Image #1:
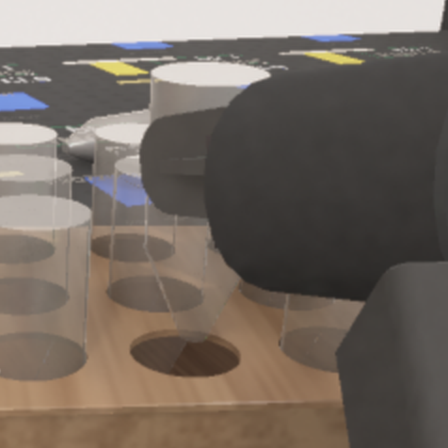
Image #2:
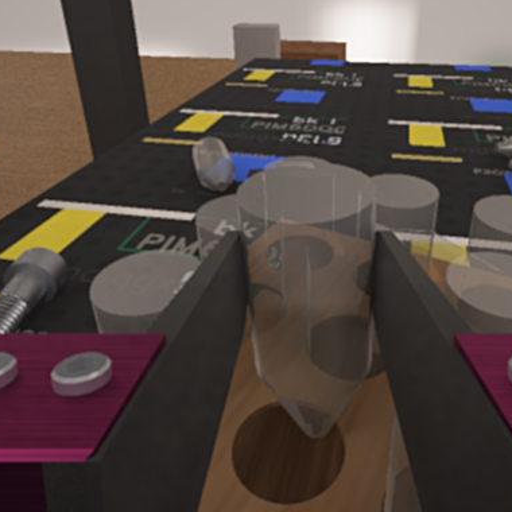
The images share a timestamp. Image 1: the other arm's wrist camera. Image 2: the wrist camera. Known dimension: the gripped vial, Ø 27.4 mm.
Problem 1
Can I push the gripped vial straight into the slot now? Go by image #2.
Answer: No. Tilt the gripped vial's back end 2° right, pivoting on its leading end. Move the gripped vial 7 mm left and 5 mm towards the camera. Then guide it straight in.
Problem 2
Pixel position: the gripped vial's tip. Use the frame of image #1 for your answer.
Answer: [193, 336]
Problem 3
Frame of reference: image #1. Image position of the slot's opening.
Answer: [185, 352]
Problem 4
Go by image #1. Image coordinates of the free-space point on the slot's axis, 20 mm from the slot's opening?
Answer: [191, 279]
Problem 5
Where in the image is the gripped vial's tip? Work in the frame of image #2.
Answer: [316, 426]
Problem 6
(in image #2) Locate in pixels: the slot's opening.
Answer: [288, 446]
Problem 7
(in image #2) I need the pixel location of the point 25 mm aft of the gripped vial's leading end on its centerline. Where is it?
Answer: [313, 353]
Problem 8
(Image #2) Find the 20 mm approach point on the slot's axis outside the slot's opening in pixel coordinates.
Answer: [287, 388]
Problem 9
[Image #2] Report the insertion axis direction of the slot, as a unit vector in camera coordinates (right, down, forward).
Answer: [0.00, 0.90, 0.43]
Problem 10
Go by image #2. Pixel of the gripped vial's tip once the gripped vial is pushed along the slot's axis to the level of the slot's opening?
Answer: [316, 428]
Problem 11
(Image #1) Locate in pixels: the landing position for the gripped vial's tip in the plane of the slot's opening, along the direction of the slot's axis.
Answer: [192, 339]
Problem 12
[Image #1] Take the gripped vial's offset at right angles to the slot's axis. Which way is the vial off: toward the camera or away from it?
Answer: Away from the camera, 8 mm.
